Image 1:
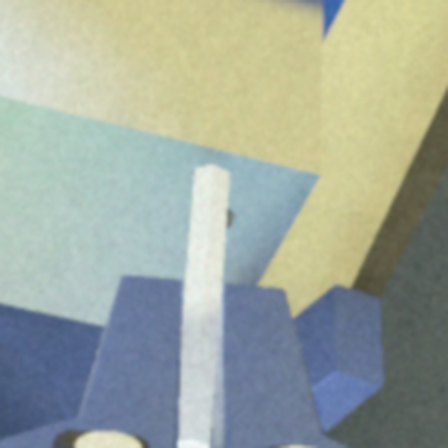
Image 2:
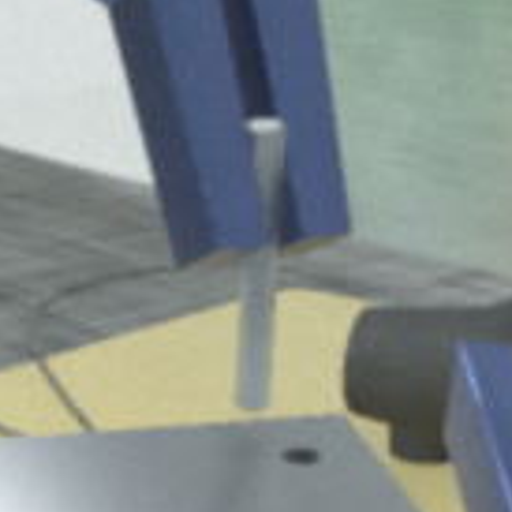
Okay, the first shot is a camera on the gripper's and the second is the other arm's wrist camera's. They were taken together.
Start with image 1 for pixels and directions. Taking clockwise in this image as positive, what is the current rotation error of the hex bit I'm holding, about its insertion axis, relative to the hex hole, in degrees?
-13°
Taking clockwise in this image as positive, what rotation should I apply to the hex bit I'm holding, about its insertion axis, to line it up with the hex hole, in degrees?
+13°
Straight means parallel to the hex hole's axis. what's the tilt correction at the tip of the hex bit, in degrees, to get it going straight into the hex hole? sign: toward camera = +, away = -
-3°
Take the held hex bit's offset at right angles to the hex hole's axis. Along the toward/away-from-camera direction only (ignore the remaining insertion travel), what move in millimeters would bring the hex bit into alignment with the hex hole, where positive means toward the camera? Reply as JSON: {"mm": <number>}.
{"mm": -9}
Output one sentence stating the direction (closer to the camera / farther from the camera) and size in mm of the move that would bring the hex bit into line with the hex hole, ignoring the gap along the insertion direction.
Move it 9 mm farther from the camera.
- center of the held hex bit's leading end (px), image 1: (212, 174)
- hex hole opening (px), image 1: (215, 216)
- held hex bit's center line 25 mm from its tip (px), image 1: (193, 402)
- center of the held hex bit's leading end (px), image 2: (251, 406)
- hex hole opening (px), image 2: (301, 456)
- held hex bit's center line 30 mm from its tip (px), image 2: (266, 124)
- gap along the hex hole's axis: 2 mm
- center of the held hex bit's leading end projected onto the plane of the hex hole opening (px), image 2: (251, 425)
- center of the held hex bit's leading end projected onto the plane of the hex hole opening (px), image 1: (213, 158)
